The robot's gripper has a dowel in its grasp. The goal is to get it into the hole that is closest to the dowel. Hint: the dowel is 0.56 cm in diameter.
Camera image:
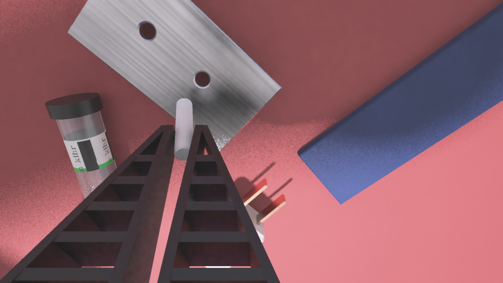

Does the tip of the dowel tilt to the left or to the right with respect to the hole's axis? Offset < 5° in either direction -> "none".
left
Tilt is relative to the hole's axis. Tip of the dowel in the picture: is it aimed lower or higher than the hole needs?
higher
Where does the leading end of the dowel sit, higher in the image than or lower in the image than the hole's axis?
lower
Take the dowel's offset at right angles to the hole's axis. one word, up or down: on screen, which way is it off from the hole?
down
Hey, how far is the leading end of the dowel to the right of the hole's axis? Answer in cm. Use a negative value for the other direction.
-0.6
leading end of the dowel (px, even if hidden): (184, 104)
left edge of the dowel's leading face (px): (177, 104)
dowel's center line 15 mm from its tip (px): (184, 127)
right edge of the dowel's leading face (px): (190, 103)
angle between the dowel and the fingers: 14°
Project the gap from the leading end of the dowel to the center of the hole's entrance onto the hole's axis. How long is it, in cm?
Can't tell exactly when looking along the axis: roughly 0.2 to 1.4 cm. A look from the side would help.
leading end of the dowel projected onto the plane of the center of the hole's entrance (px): (189, 97)
